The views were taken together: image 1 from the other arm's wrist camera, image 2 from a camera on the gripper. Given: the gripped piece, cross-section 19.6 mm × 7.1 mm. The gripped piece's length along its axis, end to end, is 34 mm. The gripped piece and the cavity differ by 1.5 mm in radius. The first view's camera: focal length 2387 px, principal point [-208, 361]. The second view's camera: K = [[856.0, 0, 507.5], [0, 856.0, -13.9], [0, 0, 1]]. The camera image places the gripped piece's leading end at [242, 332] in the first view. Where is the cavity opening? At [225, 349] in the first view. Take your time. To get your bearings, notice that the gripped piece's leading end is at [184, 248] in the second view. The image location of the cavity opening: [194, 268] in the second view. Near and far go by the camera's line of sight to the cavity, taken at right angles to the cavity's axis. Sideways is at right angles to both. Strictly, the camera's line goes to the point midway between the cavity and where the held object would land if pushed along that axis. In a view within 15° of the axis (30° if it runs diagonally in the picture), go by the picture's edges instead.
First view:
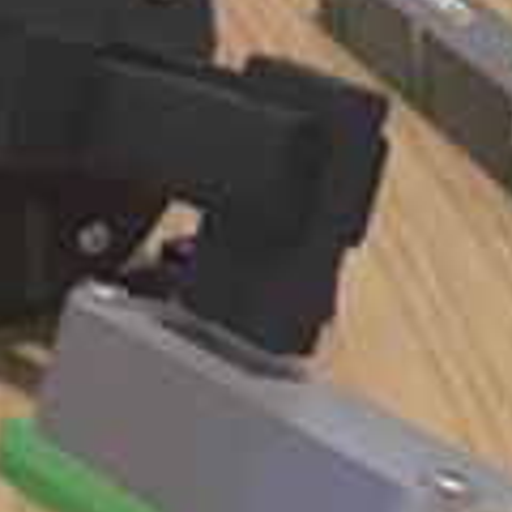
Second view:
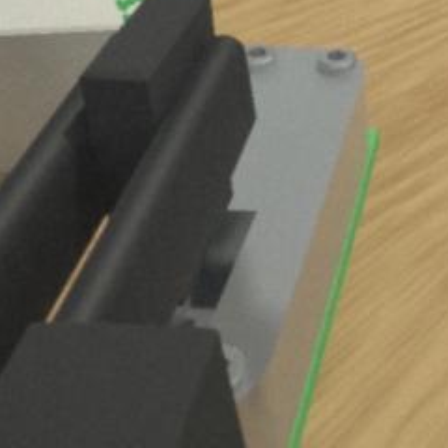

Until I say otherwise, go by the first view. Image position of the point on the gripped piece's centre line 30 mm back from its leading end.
[310, 104]

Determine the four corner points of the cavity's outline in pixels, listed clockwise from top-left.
[142, 316], [201, 325], [311, 384], [250, 375]

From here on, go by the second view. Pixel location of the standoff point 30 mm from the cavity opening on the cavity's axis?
[157, 79]

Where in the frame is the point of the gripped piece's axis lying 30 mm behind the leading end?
[154, 56]

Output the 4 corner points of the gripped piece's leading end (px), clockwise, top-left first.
[187, 199], [227, 202], [180, 305], [133, 302]

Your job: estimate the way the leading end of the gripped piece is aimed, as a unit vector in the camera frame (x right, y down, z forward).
[-0.06, 0.88, 0.47]

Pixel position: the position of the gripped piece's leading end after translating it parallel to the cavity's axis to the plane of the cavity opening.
[187, 263]

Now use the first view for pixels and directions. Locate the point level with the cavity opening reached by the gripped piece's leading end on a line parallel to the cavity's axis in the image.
[236, 352]

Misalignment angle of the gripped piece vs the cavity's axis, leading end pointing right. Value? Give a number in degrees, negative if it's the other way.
2

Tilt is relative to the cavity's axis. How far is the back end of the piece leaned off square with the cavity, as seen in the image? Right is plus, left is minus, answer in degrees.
-2°

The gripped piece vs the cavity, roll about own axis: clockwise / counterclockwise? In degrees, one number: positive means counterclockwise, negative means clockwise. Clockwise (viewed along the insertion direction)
0

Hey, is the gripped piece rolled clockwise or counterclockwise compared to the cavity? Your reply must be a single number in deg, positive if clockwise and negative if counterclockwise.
0

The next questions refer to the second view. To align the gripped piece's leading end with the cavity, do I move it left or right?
Right

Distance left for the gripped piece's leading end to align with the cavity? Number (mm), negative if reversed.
-0.7
